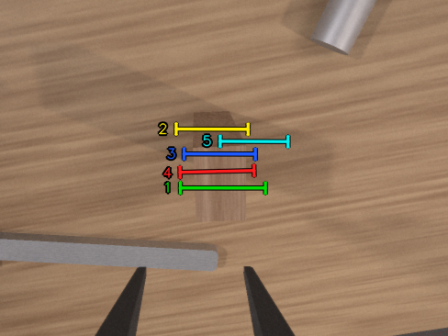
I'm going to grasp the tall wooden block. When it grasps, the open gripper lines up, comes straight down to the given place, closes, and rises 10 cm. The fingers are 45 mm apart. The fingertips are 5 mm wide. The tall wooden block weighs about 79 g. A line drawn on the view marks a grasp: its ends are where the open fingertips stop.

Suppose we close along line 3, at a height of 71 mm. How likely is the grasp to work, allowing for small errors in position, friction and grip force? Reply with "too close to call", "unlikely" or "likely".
likely
